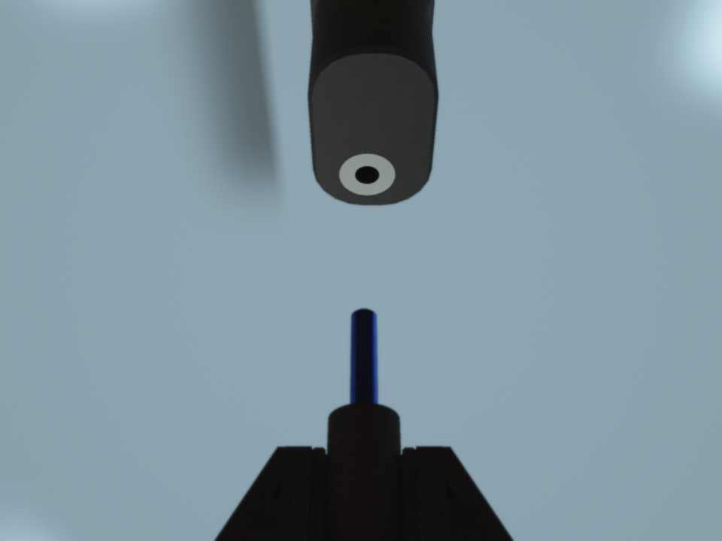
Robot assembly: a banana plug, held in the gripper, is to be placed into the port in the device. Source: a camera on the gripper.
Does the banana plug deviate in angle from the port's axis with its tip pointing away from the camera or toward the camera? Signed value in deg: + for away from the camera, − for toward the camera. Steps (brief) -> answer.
If it were straight, the banana plug would be seen about 53° from end-on
It's seen about 54° from end-on
Its back end leans 54 - 53 = 1° away from the camera, so its tip points toward the camera
Final answer: -1
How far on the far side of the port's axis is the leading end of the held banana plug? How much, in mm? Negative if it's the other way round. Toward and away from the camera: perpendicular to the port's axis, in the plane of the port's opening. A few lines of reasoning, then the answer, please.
Tip at [363, 313], port at [367, 174]
Gap along the axis ≈ 33.1 mm
Pushed straight in, it lands at [364, 166]
Its miss has a component of 8.4 px toward the camera
Scale that way ≈ 4.1 px/mm
Offset = 8.4 / 4.1 = 2.0 mm
Final answer: -2.0
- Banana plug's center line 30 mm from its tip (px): [363, 506]
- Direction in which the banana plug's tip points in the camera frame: [0.00, -0.77, 0.64]
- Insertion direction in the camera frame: [0.00, -0.76, 0.65]
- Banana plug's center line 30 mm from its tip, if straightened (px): [363, 505]
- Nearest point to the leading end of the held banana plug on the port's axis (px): [367, 321]
